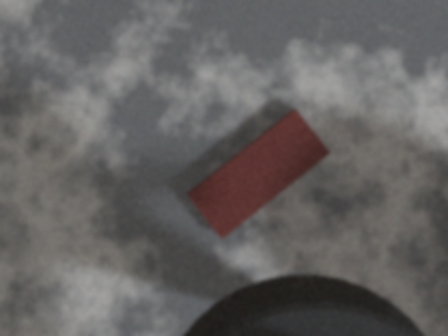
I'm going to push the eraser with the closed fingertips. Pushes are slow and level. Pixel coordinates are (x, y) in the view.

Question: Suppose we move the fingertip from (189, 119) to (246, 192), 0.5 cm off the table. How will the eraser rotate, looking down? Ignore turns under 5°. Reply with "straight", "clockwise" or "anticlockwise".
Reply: anticlockwise

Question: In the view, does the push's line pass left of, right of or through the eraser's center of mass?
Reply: Left of it
